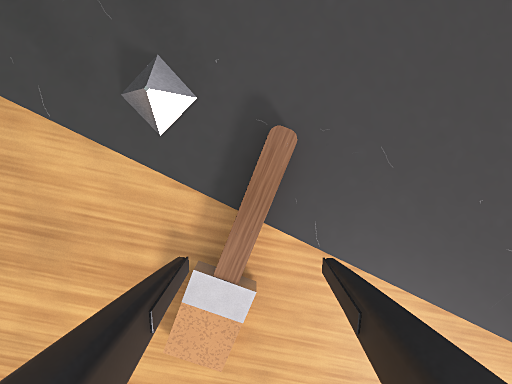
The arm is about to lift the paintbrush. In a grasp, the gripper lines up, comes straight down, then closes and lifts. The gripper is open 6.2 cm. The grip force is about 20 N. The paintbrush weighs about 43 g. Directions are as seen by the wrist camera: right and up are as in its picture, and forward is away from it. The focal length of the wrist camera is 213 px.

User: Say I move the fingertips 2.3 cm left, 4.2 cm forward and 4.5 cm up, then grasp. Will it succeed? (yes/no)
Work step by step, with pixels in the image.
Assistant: Open fingertips: (173, 174) and (267, 174)
Their height above the table: 0.4 cm
Way in: a finger hits the paintbrush at (267, 170).
Answer: no
